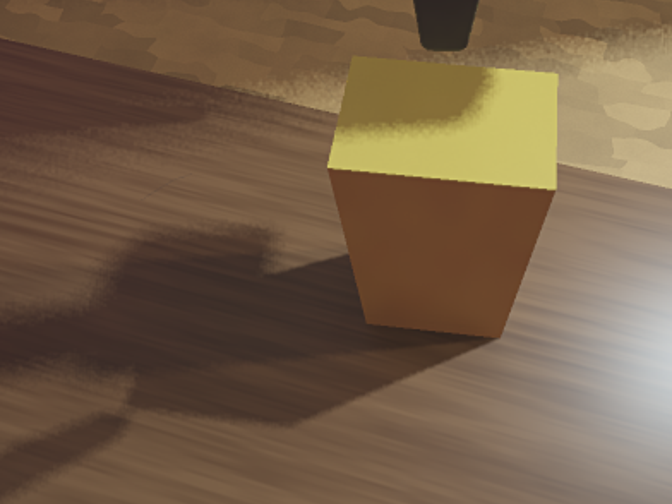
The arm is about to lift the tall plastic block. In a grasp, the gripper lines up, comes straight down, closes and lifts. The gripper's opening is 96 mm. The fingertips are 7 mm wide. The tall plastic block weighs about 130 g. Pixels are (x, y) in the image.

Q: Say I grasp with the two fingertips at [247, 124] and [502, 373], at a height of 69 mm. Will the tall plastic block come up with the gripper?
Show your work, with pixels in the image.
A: Way in: clear.
The fingers overlap it by 28 mm from their tips.
They meet a corner or a slope.
That's too steep for friction to hold.
Answer: No
